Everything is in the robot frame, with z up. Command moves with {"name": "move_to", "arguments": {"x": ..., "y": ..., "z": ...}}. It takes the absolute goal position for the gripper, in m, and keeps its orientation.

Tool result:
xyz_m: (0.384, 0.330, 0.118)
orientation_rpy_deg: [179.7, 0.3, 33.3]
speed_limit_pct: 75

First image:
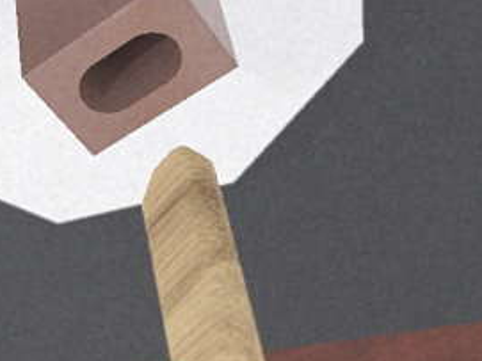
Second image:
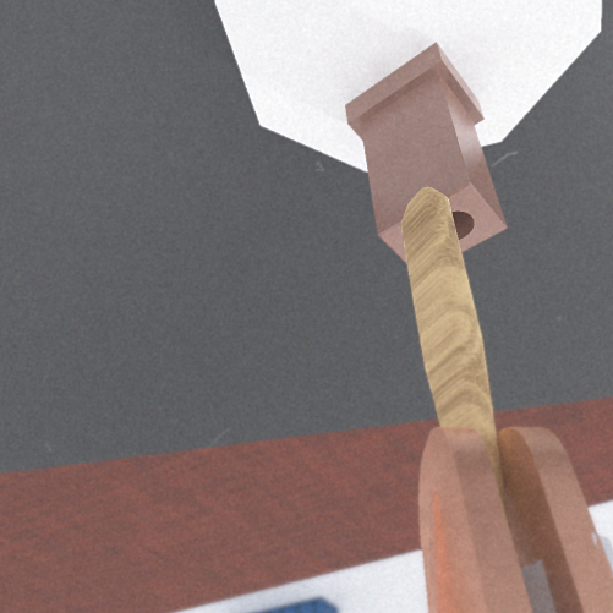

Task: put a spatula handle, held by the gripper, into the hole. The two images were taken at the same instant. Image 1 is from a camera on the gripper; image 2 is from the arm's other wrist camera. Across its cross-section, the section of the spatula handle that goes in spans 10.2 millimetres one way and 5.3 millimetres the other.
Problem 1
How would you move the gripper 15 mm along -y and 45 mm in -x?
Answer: {"name": "move_to", "arguments": {"x": 0.339, "y": 0.315, "z": 0.118}}

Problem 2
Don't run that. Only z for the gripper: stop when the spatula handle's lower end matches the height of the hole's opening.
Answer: {"name": "move_to", "arguments": {"x": 0.384, "y": 0.330, "z": 0.115}}
